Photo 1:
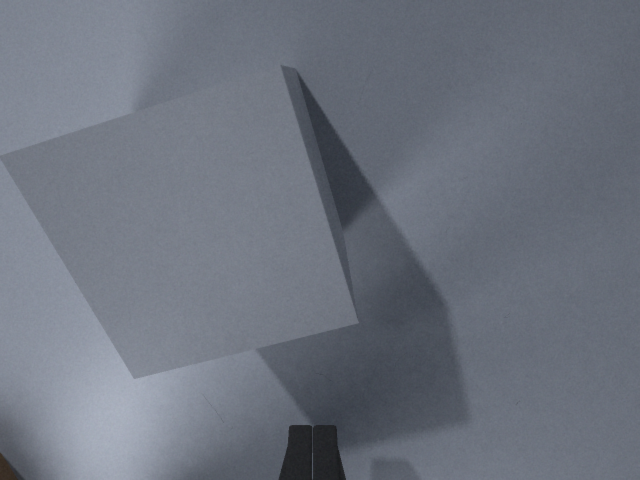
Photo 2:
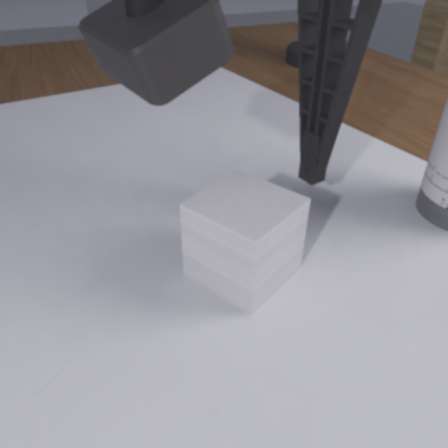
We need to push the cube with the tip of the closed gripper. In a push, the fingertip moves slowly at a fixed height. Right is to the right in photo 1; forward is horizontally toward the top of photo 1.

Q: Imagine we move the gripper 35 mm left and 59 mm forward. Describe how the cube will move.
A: It slides, and turns clockwise by about 35° (seen from above).

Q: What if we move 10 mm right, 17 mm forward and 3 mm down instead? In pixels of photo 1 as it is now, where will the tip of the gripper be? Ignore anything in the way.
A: (351, 383)
